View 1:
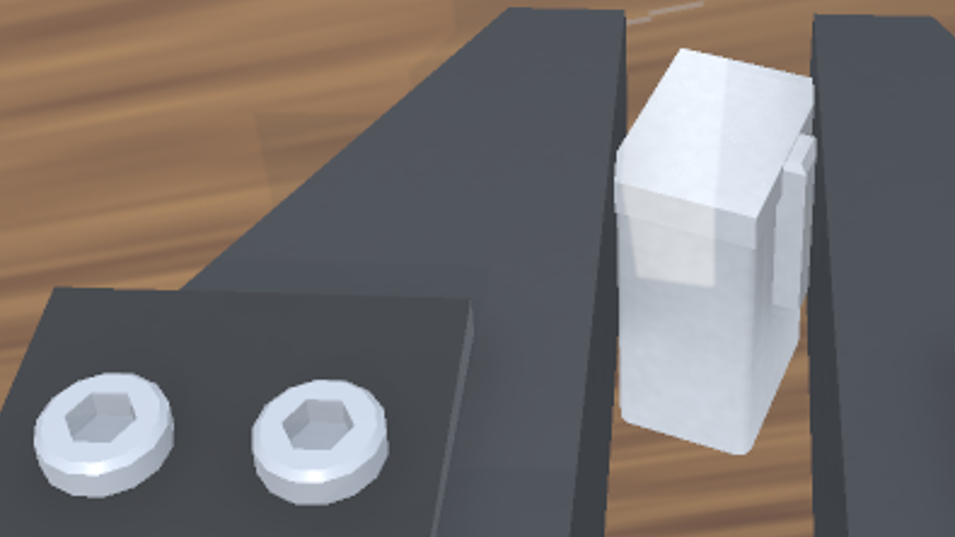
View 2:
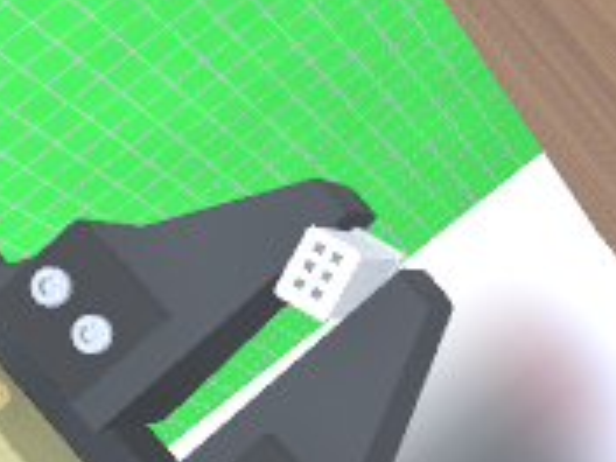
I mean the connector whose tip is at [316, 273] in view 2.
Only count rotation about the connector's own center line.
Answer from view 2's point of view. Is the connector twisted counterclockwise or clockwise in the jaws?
Counterclockwise

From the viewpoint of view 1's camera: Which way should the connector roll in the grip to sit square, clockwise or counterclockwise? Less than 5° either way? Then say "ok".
Counterclockwise

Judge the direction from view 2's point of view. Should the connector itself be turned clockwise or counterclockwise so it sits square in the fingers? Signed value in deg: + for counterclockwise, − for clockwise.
-19
